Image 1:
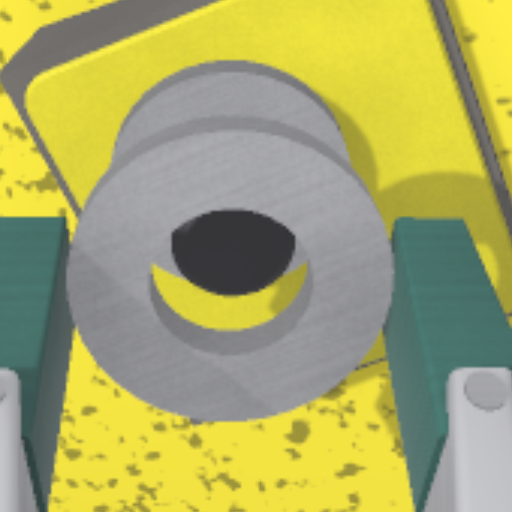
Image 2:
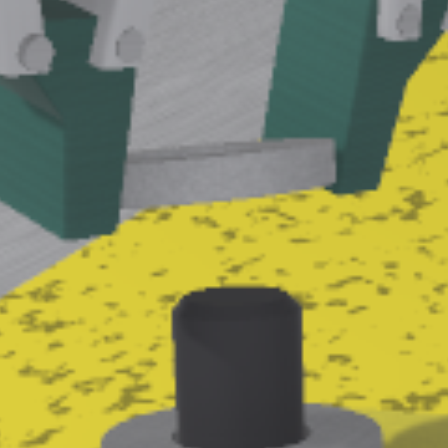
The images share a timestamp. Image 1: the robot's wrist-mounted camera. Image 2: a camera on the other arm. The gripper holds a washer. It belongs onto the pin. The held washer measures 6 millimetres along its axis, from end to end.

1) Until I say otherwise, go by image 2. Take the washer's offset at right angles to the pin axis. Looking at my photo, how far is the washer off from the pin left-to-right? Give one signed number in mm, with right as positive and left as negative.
-5.7 mm
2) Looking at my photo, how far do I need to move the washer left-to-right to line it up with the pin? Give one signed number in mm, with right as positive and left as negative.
+5.7 mm
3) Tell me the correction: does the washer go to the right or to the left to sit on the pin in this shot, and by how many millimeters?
To the right, 5.7 millimeters
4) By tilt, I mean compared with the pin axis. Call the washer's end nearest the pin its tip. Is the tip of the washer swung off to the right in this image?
Yes.
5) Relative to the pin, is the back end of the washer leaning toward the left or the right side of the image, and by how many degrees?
Toward the left side, 3 degrees
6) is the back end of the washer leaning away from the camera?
yes
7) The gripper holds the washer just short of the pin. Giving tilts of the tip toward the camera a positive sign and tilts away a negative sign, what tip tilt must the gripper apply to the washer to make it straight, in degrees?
-4°
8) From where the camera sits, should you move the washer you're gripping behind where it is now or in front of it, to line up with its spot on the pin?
In front
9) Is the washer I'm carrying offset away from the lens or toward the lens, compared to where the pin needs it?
It's offset away from the lens.
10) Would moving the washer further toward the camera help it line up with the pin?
Yes
